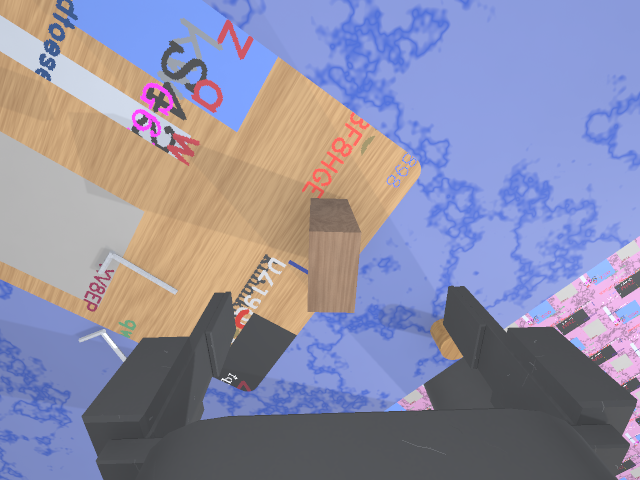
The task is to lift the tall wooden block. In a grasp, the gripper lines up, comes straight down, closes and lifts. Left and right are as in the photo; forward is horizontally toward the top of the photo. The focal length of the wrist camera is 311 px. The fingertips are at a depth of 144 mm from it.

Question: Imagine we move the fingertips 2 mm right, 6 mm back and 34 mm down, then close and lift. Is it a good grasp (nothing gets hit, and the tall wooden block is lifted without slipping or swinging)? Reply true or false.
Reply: false

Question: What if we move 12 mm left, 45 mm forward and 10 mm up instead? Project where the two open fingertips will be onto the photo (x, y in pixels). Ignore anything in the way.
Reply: (184, 224) and (442, 218)

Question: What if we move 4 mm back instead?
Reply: (235, 317) and (444, 312)
